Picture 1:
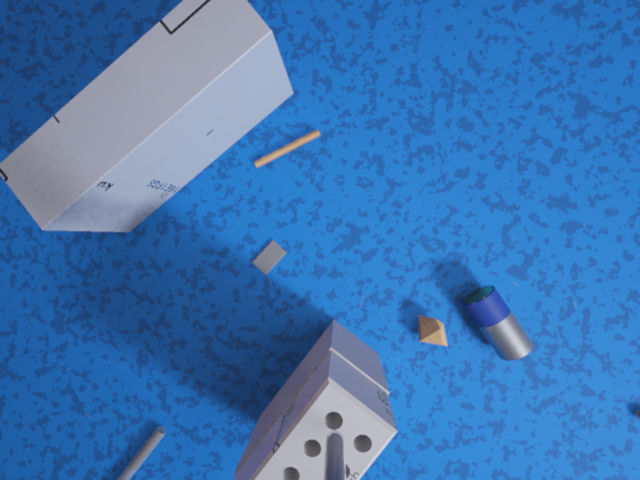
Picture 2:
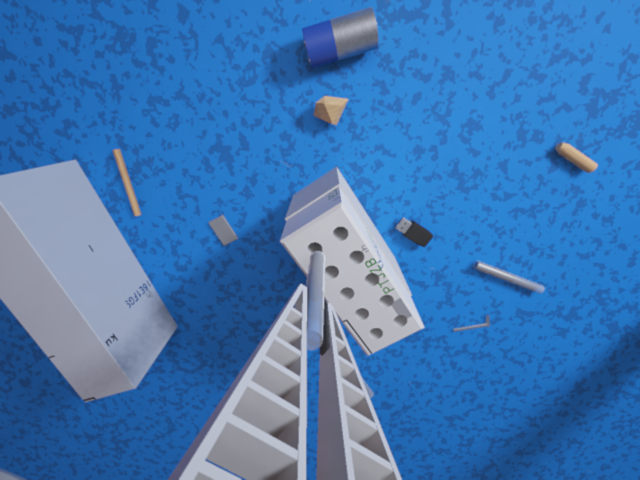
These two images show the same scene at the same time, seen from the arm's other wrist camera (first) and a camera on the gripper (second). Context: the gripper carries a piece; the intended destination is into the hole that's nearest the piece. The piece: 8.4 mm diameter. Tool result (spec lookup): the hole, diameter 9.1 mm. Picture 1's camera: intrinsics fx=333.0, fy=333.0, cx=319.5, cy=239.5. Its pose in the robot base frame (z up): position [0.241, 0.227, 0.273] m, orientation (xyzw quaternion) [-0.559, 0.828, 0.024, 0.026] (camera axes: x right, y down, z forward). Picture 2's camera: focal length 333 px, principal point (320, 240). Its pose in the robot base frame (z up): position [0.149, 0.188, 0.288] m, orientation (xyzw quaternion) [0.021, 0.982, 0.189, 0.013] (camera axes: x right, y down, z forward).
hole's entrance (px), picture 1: (333, 420)
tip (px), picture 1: (335, 438)
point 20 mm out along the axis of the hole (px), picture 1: (332, 446)
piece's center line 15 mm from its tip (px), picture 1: (335, 460)
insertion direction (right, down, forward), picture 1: [0.07, -0.01, 1.00]
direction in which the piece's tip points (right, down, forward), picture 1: [0.05, 0.01, 1.00]
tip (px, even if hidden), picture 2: (317, 257)
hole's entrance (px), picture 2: (314, 249)
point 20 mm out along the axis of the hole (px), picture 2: (313, 264)
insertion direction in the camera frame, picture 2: [0.02, -0.37, 0.93]
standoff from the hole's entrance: 11.9 mm
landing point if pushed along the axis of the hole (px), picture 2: (318, 248)
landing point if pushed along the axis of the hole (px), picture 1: (335, 424)
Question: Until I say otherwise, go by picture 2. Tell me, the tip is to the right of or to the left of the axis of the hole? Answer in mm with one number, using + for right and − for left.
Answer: 1.9
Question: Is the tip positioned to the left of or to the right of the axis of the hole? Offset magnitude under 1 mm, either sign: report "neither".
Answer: right
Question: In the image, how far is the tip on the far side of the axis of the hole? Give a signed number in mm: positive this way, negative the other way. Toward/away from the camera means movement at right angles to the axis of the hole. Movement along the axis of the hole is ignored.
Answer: -0.6
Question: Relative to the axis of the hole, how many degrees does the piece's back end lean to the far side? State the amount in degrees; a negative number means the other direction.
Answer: -1
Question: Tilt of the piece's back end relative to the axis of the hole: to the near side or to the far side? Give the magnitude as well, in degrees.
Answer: 1 degree to the near side
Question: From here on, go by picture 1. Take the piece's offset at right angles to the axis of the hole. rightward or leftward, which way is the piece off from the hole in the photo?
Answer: rightward
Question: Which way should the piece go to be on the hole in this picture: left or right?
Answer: left
